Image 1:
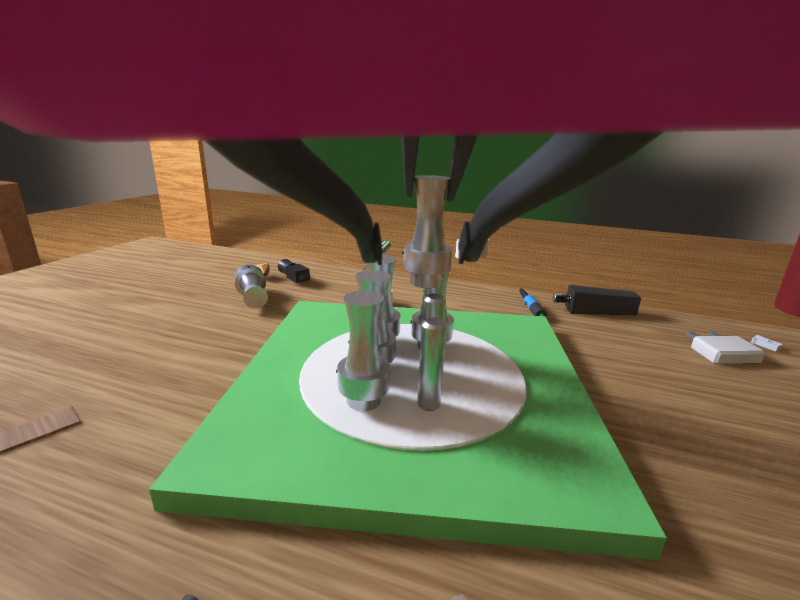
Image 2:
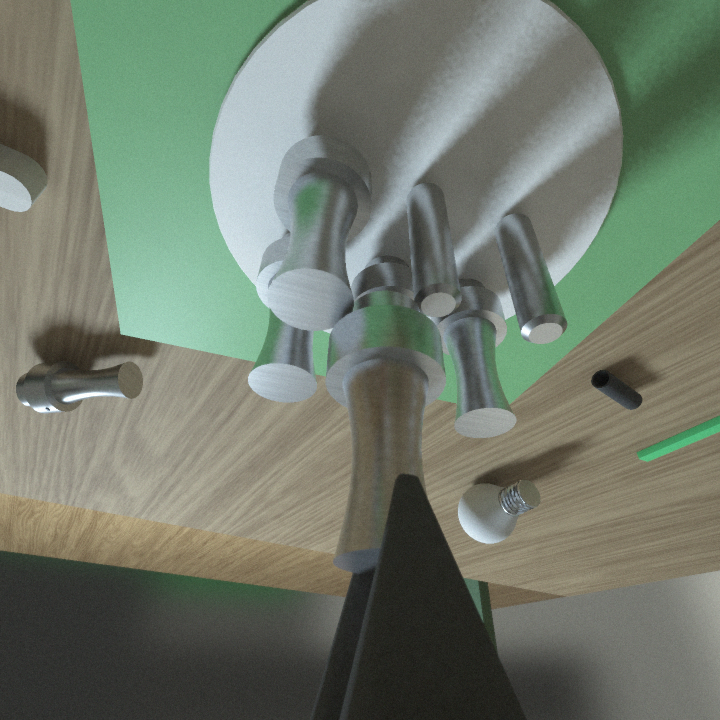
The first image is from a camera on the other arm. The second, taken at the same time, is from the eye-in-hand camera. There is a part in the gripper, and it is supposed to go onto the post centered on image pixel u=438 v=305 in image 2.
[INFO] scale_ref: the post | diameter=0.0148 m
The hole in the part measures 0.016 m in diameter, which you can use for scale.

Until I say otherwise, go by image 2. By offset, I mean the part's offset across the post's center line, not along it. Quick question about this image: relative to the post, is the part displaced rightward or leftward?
It's displaced leftward.
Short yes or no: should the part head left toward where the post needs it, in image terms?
No
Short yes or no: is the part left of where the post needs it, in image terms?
Yes
